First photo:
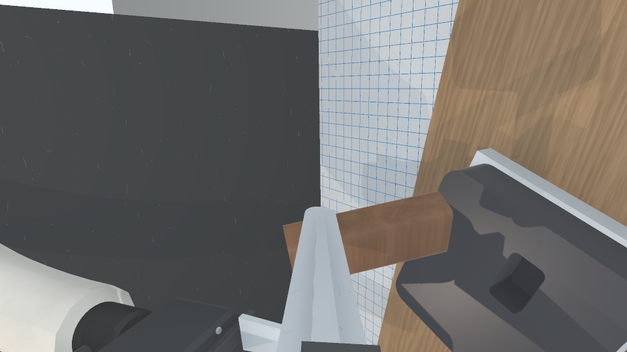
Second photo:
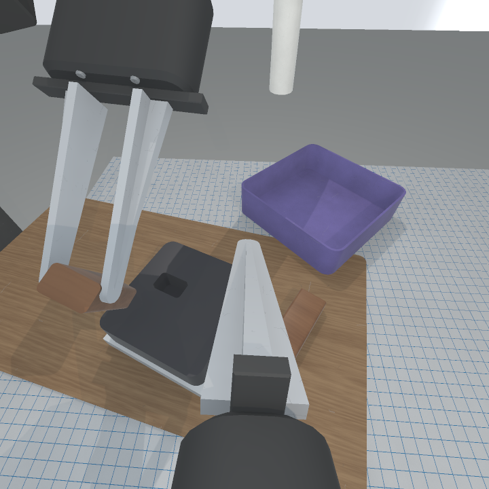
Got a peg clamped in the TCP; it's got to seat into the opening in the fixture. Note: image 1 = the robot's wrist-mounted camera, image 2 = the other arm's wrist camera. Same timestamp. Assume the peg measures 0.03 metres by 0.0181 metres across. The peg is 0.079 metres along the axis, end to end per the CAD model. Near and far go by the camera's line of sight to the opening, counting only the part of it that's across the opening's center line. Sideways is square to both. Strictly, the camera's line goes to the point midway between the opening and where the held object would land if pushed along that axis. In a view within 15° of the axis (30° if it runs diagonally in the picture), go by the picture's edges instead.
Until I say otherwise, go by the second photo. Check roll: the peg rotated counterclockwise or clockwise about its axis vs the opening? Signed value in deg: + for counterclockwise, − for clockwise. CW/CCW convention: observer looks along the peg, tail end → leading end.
1
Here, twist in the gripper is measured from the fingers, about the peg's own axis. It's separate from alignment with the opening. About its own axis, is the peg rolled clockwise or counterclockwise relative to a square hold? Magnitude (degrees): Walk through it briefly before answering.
Across its leading end, its midline runs from [109, 301] to [122, 281]
Square in the fingers, that would run from [112, 302] to [119, 280]
So it's rolled about 15° clockwise
Answer: 15 degrees clockwise
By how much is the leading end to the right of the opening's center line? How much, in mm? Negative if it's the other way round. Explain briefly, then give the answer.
Leading end at [116, 291], opening at [170, 284]
Gap along the axis ≈ 29.1 mm
Pushed straight in, it lands at [127, 307]
Its miss has a component of 48.7 px left
Scale that way ≈ 1.14 px/mm
Offset = 48.7 / 1.14 = 42.7 mm
Answer: -42.7
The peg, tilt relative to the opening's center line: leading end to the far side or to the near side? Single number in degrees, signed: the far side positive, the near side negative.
28
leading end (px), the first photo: [441, 221]
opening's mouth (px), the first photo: [515, 283]
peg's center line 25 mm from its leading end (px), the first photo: [395, 232]
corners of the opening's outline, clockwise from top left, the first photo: [513, 249], [548, 275], [517, 317], [486, 290]
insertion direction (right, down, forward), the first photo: [0.80, -0.16, 0.58]
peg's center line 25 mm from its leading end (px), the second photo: [105, 290]
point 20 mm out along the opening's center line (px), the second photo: [165, 273]
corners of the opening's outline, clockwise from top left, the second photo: [163, 271], [189, 283], [178, 299], [151, 286]
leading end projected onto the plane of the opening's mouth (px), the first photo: [474, 210]
